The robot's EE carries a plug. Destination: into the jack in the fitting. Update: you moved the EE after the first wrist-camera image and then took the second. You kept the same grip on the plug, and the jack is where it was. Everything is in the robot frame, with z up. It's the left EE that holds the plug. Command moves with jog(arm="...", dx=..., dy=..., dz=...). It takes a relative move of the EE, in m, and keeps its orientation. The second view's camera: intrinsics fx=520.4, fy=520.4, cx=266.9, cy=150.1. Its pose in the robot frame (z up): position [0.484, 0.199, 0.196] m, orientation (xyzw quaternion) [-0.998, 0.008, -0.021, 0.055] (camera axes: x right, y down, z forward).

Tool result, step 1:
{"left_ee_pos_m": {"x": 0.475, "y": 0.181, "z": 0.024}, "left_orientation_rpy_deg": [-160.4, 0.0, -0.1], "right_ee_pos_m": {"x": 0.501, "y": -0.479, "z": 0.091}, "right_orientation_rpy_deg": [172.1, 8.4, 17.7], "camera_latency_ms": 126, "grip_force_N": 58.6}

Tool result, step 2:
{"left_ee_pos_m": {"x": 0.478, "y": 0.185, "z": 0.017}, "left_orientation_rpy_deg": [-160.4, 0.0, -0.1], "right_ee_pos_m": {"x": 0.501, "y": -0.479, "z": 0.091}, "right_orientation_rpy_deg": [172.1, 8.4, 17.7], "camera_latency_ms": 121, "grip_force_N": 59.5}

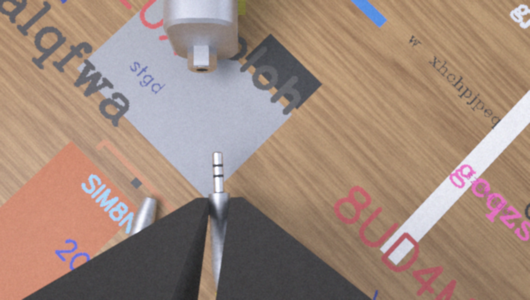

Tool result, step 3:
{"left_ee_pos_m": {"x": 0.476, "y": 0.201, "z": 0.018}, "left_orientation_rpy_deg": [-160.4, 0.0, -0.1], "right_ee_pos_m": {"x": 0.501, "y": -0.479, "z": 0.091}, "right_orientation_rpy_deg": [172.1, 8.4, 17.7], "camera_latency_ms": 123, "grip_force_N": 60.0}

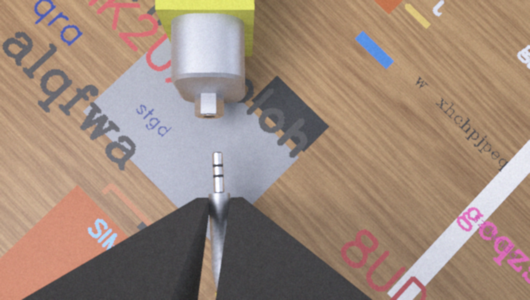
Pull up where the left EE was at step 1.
{"x": 0.475, "y": 0.181, "z": 0.024}
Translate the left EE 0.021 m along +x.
jog(arm="left", dx=0.021, dy=0.000, dz=0.000)
